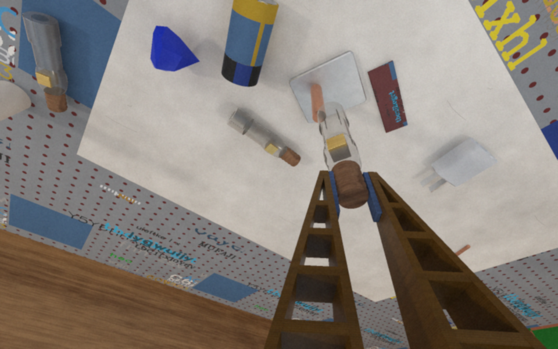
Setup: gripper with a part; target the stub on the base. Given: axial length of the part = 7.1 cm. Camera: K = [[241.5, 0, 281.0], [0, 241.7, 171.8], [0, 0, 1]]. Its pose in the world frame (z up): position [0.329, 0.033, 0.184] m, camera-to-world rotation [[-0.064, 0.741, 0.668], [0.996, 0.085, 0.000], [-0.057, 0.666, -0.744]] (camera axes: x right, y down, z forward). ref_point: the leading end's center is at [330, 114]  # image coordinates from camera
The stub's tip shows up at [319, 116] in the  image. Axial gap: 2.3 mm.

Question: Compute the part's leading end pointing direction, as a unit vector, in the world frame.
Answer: [0.03, -0.02, -1.00]

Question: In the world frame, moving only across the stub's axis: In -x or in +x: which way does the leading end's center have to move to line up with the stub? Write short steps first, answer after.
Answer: Move right ≈ -7.1 mm, along [-0.31, 0.95, 0.00]
Move away from the camera ≈ 1.5 mm, along [0.95, 0.31, 0.00]
x: -7.1 × -0.31 + 1.5 × 0.95 = 3.6 mm
Answer: +x

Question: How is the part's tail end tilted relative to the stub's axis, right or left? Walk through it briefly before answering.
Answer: Leading end at [330, 114]
50 mm back along its center line: [343, 164]
If it were straight, that would be at [340, 167]
The difference has a component of 3.3 px right
At about 2.25 px/mm, that's 3.3 / 2.25 = 1.5 mm
Its tail end leans asin(1.5 / 50) = 2° that way, so its leading end points left
Answer: Right

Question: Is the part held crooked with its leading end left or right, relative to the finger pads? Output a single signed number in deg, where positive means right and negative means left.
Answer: -1

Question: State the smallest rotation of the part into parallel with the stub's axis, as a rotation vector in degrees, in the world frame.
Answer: [1, 2, 0]

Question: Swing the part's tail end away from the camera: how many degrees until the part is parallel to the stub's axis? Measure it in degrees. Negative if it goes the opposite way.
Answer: 1

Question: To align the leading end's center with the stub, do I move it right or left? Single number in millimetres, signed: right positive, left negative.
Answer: -7.1

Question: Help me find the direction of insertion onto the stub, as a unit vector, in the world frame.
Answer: [0.00, 0.00, -1.00]

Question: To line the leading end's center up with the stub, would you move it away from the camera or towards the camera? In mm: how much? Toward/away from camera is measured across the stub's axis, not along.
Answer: 1.5 mm away

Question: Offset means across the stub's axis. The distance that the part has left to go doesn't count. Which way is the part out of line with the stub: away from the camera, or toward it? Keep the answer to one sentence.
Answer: It is out of line toward the camera.
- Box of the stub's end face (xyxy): [312, 110, 326, 122]
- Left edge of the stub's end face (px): [312, 118]
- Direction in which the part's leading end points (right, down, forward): [0.03, -0.64, 0.76]
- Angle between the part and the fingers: 3°
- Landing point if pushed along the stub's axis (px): [330, 112]
